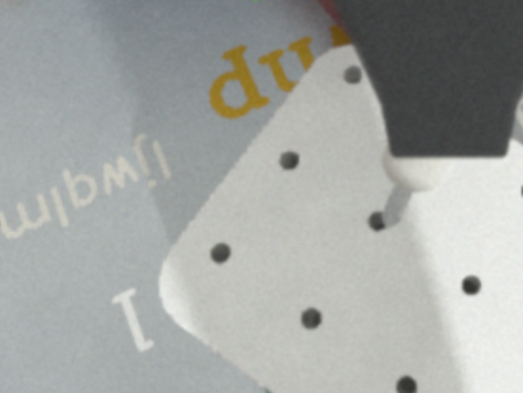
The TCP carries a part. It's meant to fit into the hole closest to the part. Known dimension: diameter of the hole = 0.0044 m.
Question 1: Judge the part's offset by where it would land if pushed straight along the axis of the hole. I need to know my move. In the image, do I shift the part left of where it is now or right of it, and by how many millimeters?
Left of it, 2.3 mm

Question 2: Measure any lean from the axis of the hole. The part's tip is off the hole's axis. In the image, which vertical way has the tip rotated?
Down

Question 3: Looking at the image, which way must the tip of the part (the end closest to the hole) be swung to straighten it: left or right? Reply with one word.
right

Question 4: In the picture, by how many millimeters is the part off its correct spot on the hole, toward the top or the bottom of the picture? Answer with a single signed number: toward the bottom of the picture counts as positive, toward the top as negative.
+2.2 mm

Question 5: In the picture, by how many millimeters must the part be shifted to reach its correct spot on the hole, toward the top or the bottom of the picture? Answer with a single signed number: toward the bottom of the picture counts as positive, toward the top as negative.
-2.2 mm

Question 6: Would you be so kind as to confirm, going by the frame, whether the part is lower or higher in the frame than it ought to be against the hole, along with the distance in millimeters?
Lower, 2.2 mm
